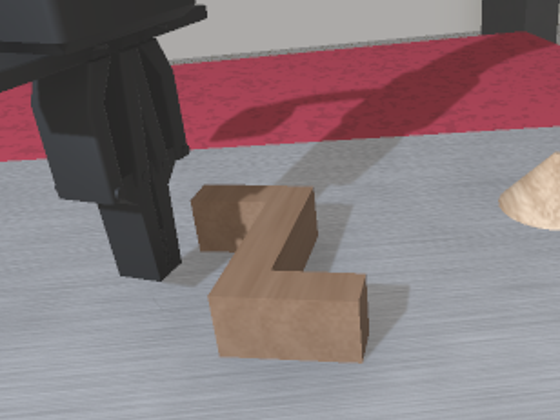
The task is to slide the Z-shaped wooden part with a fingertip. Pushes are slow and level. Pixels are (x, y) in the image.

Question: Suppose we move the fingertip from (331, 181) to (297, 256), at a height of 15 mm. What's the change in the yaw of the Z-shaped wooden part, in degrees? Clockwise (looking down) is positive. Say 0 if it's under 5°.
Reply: 11
